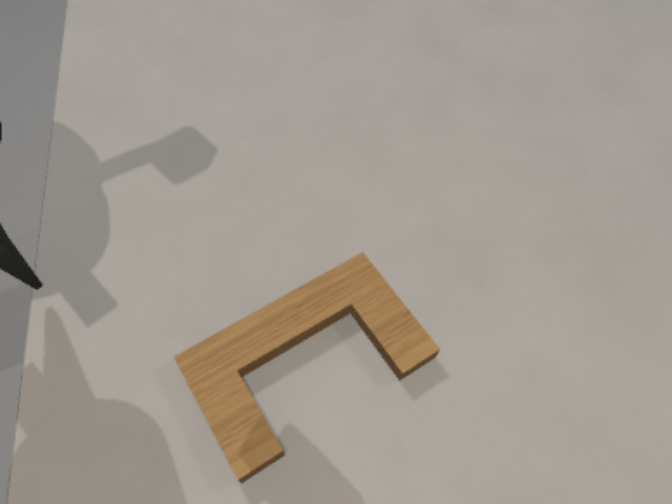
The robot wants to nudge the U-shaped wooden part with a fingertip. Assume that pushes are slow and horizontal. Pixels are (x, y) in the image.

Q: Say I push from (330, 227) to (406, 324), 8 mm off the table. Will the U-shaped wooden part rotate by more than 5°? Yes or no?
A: Yes
